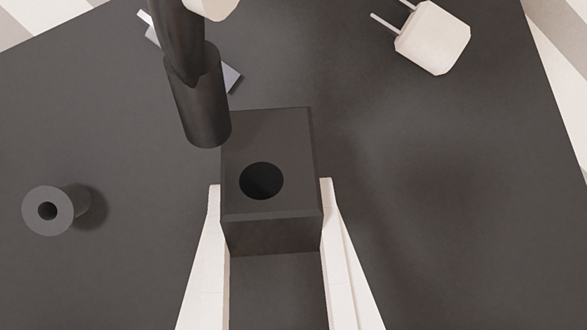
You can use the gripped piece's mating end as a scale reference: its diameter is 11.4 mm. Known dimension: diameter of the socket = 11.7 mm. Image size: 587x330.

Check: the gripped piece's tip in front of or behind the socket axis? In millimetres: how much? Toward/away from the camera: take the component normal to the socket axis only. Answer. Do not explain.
Behind, 9.5 mm

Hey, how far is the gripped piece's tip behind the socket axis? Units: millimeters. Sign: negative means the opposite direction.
+9.5

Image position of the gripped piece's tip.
(208, 131)

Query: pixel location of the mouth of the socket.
(261, 180)

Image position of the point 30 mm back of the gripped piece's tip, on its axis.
(186, 33)

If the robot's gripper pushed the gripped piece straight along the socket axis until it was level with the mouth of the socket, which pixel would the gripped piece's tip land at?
(216, 158)

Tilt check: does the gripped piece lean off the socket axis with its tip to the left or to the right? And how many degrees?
Left, 1 degree

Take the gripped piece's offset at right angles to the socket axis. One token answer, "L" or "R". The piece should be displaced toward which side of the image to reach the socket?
R

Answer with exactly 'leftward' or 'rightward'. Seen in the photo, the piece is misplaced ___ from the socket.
leftward

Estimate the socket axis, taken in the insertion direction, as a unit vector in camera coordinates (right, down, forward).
[0.00, 0.54, 0.84]

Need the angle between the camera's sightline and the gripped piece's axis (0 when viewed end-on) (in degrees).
39 degrees

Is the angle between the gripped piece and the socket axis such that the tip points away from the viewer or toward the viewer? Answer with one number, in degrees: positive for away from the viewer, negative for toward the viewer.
-1

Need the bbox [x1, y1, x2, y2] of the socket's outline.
[239, 161, 283, 200]

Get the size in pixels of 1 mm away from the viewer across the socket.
3.3

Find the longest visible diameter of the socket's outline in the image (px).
45 px

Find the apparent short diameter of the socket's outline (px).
38 px

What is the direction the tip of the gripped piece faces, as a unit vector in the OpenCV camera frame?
[-0.01, 0.56, 0.83]
